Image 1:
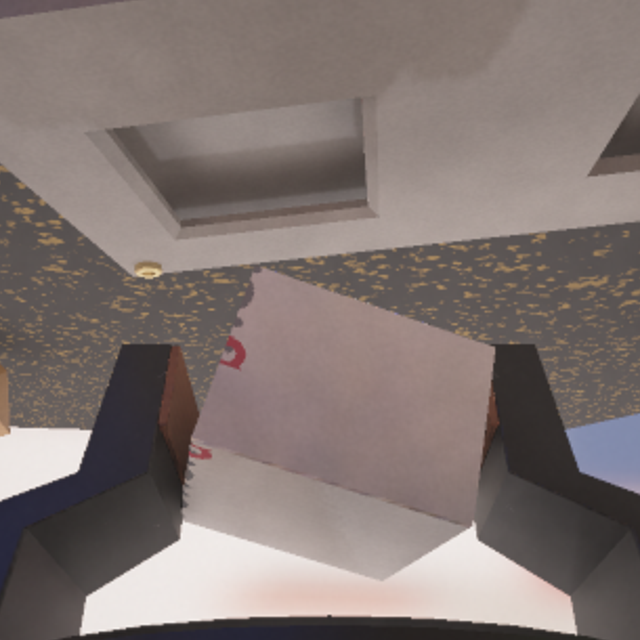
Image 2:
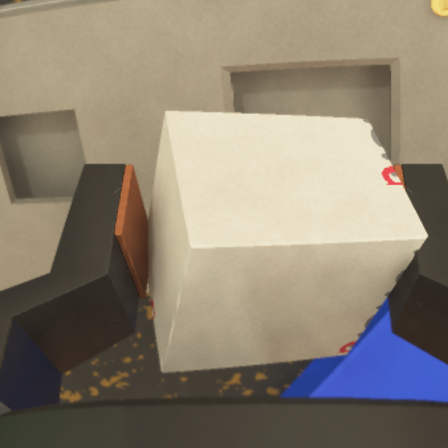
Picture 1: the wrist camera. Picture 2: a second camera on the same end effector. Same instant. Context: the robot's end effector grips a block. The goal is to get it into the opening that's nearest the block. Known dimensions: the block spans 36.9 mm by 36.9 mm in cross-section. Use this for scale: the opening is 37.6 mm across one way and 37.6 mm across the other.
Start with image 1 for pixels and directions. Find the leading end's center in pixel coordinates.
[345, 364]

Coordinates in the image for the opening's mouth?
[256, 181]

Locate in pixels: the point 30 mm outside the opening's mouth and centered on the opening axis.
[267, 353]

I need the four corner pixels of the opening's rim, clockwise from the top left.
[103, 137], [362, 105], [369, 214], [181, 235]

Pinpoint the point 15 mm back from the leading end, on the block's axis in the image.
[324, 443]

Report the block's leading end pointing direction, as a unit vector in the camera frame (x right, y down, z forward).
[0.23, -0.84, 0.50]

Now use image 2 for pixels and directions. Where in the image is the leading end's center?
[248, 187]

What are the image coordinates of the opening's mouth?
[314, 144]

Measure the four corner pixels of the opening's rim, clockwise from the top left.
[228, 74], [391, 66], [391, 209], [244, 214]

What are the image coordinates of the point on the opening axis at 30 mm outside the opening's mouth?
[313, 204]

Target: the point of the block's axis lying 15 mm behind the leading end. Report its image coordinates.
[266, 249]

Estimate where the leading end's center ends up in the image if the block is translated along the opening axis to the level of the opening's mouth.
[262, 126]

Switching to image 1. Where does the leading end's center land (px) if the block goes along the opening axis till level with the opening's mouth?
[329, 187]

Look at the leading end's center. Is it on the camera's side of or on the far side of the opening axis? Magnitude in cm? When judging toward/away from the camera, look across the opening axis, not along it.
0.40 cm to the far side

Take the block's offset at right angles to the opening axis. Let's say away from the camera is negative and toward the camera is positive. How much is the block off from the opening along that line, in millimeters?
-4.0 mm

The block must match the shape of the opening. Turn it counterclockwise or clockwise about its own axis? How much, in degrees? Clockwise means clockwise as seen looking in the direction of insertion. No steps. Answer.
17° counterclockwise

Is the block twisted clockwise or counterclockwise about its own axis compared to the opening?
Clockwise

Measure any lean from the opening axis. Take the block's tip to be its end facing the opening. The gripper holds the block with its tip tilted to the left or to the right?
The tip is tilted to the right.

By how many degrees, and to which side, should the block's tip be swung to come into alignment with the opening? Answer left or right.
18 degrees, left

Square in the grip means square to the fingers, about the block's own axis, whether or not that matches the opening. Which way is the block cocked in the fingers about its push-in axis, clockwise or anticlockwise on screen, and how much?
clockwise, 14°

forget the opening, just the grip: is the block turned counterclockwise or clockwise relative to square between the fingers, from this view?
clockwise

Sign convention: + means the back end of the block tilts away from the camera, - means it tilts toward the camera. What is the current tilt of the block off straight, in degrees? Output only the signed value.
-21
